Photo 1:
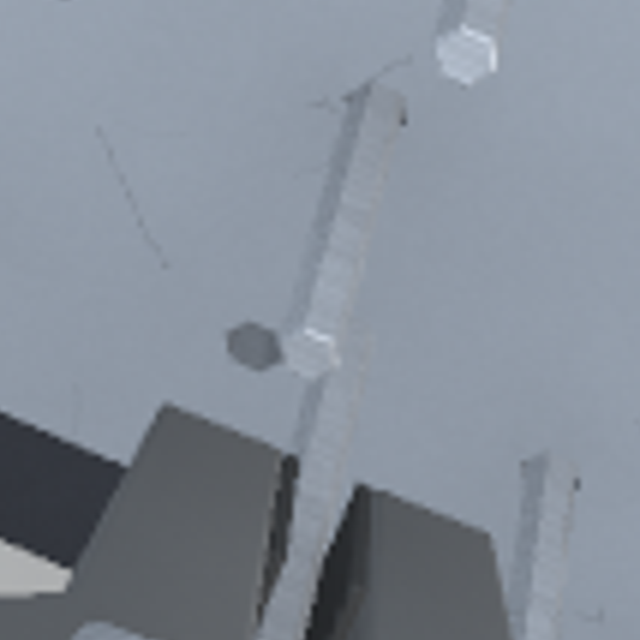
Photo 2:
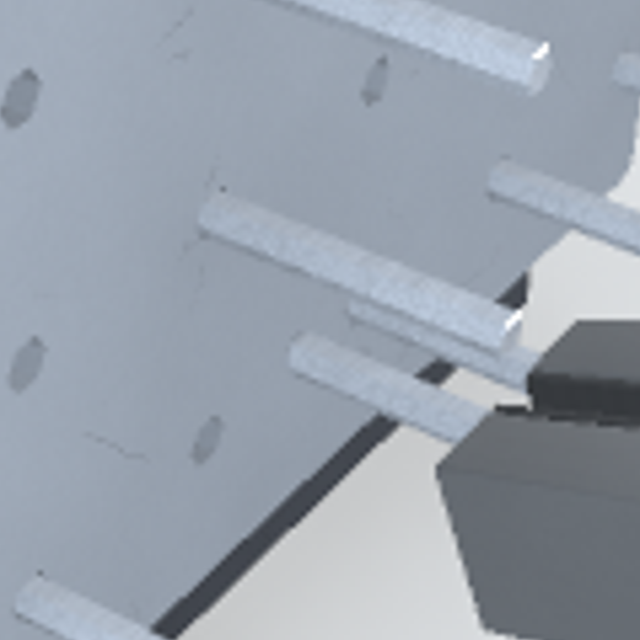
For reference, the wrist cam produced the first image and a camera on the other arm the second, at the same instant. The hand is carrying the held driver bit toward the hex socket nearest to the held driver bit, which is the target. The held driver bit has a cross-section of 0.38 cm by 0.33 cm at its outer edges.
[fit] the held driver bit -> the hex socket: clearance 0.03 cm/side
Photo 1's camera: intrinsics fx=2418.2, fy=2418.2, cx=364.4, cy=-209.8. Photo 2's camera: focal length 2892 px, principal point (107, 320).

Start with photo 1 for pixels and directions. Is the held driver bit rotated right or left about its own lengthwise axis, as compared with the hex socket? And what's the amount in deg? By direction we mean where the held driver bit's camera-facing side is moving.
Can't tell exactly from this view: probably between 28 degrees left and 6 degrees right. I'd look again from closer, or from another side.
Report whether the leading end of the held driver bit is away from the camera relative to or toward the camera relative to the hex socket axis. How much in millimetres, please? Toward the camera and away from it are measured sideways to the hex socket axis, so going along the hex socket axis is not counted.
7.7 mm toward
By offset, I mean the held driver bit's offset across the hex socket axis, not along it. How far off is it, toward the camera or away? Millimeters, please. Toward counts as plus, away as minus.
+7.7 mm
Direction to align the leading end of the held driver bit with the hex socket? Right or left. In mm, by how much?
6.1 mm left
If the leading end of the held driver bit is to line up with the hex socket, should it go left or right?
left
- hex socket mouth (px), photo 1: (254, 346)
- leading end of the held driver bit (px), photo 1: (349, 332)
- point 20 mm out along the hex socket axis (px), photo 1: (193, 543)
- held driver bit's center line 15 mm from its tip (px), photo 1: (311, 482)
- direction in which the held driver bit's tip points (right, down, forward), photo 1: [0.15, -0.43, 0.89]
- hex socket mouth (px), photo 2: (207, 440)
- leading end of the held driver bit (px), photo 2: (295, 351)
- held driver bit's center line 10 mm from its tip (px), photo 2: (402, 398)
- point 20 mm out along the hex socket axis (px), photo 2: (418, 537)
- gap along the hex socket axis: 5.0 mm
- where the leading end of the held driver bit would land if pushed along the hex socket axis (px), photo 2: (243, 329)
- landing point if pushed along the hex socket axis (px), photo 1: (360, 287)
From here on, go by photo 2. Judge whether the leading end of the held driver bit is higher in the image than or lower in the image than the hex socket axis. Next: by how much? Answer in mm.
9.5 mm higher
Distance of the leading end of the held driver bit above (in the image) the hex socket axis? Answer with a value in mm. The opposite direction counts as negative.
9.5
